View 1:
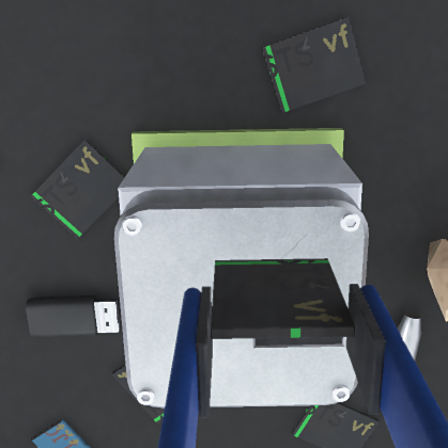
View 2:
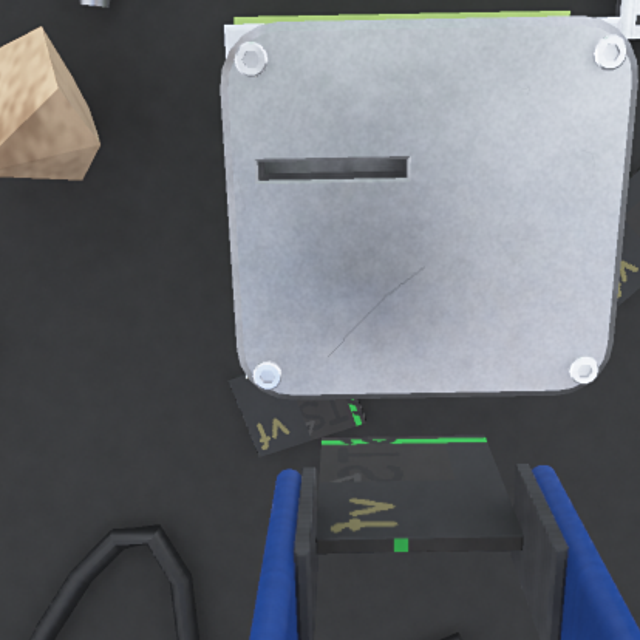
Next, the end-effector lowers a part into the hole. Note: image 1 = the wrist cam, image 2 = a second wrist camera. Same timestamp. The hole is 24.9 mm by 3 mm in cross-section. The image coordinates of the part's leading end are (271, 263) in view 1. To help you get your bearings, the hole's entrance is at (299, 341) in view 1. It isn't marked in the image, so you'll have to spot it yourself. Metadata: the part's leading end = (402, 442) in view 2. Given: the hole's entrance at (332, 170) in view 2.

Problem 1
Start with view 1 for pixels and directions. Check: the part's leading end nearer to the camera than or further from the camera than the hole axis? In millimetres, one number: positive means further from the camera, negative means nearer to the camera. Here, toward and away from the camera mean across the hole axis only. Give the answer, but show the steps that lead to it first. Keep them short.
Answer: Leading end at (271, 263), hole at (299, 341)
Gap along the axis ≈ 32.0 mm
Pushed straight in, it lands at (263, 219)
Its miss has a component of 126.0 px nearer to the camera
Scale that way ≈ 3.37 px/mm
Offset = 126.0 / 3.37 = 37.4 mm
So: -37.4
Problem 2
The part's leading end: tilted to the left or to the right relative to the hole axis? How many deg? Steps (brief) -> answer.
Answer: Leading end at (271, 263)
30 mm back along its center line: (281, 327)
If it were straight, that would be at (281, 327)
The difference has a component of 0.0 px to the right
At about 5.91 px/mm, that's 0.0 / 5.91 = 0.0 mm
Its back end leans asin(0.0 / 30) = 0° that way
So: 0 degrees
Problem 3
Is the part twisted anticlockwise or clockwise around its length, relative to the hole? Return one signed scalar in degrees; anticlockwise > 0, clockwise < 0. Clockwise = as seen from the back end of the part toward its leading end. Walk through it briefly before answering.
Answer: Across its leading end, its midline runs from (215, 264) to (327, 262)
Matched to the hole, that would run from (215, 264) to (327, 262)
So it's rolled about 0°
So: 0
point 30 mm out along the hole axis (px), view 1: (311, 401)
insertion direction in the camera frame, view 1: [0.00, -0.37, 0.93]
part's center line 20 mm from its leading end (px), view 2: (412, 500)
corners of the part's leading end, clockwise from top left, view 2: (321, 437), (484, 434), (483, 447), (322, 450)
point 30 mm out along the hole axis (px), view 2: (330, 190)
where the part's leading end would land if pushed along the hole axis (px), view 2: (392, 377)
